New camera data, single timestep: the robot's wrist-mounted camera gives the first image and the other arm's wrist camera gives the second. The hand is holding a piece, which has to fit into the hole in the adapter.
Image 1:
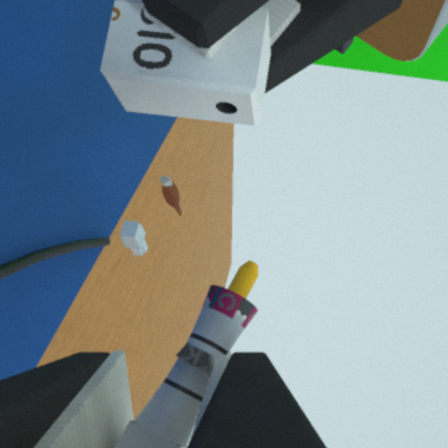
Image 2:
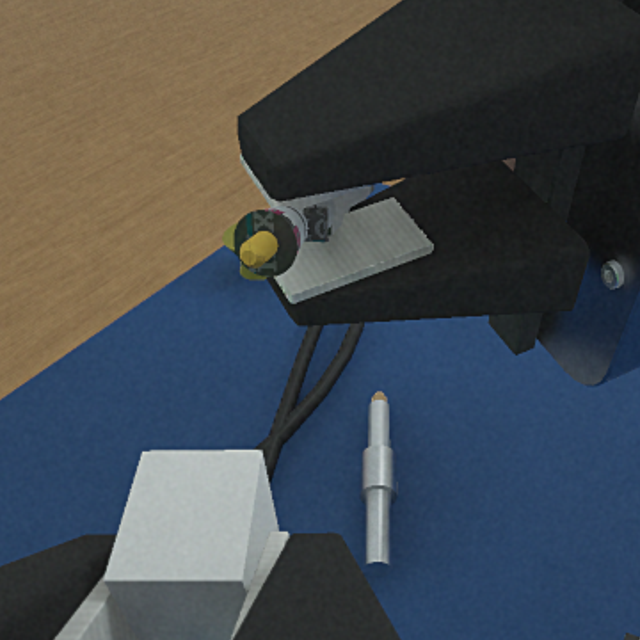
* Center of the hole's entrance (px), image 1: (226, 108)
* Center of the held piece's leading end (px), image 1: (253, 263)
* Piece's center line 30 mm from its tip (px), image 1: (164, 427)
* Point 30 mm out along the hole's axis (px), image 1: (200, 266)
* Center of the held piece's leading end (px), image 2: (248, 257)
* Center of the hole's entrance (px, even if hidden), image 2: (214, 479)
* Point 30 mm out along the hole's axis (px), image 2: (248, 310)
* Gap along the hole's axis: 29 mm
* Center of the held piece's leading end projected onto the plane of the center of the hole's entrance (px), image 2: (212, 420)
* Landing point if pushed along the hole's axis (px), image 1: (276, 108)
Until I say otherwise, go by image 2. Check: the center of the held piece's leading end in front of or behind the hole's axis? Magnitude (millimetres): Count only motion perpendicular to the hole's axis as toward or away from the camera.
In front, 9 mm
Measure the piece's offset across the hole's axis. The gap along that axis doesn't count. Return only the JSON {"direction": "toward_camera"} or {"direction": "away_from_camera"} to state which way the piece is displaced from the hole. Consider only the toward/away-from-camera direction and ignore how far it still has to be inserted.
{"direction": "toward_camera"}
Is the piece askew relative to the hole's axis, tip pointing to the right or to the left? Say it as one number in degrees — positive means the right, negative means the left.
-14.0
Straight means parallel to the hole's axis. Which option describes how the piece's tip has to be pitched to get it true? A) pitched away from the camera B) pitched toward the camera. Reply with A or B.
A
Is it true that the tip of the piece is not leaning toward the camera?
No
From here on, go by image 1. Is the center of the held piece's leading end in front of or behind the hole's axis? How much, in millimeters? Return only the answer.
In front, 3 mm
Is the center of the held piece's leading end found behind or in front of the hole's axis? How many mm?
In front, 3 mm
